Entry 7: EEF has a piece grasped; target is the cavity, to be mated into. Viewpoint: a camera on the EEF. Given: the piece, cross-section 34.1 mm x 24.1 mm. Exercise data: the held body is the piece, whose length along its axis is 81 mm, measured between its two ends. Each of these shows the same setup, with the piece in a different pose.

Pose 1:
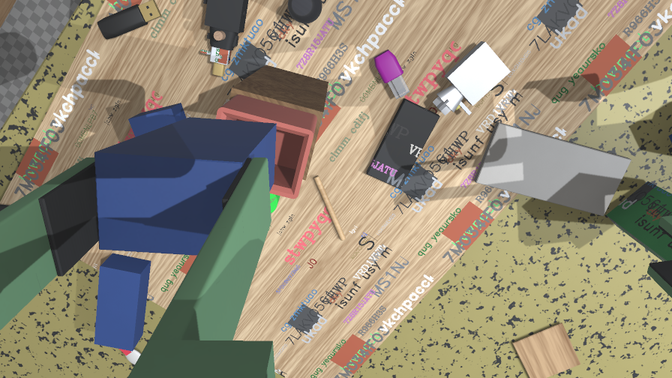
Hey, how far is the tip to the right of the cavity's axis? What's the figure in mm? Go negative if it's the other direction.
-5
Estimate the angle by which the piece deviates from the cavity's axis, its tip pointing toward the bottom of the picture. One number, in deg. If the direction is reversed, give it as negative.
6
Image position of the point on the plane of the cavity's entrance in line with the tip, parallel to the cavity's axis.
[246, 132]

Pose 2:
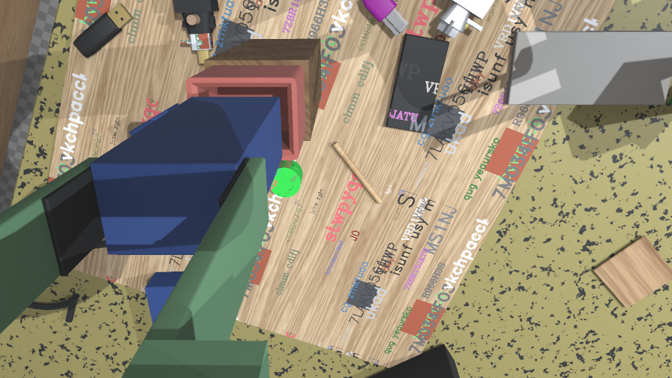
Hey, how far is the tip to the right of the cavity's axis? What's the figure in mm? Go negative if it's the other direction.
0
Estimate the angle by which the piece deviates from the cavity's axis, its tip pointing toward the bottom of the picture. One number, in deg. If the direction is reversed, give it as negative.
0
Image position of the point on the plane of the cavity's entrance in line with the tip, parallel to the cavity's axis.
[243, 120]

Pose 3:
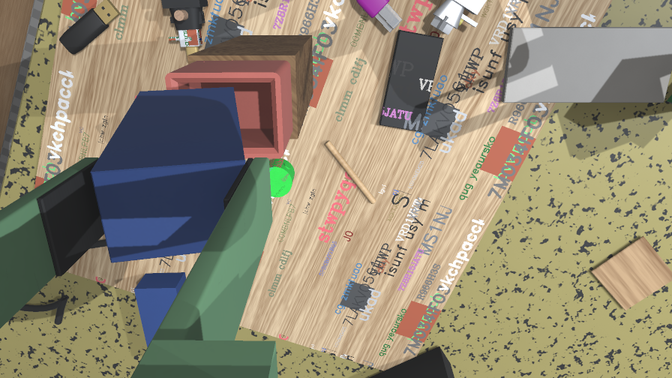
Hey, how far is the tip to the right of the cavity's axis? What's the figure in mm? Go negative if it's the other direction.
-12
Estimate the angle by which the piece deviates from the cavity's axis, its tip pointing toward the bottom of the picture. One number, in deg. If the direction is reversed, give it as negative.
-3
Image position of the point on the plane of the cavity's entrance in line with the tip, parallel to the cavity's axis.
[196, 115]

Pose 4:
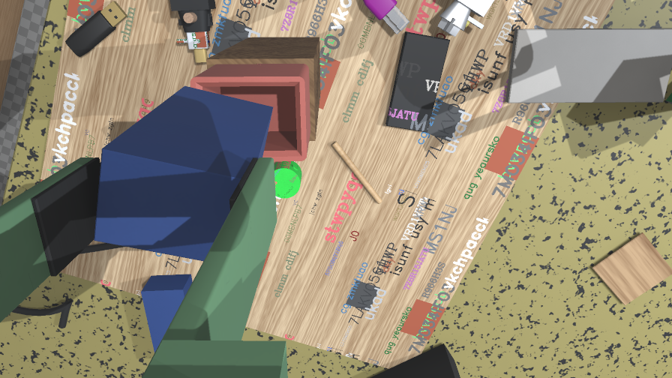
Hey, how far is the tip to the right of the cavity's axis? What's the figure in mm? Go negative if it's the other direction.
-9
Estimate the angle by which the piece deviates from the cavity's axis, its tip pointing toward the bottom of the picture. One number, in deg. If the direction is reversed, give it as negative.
0
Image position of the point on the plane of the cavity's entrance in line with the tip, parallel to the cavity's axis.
[227, 122]
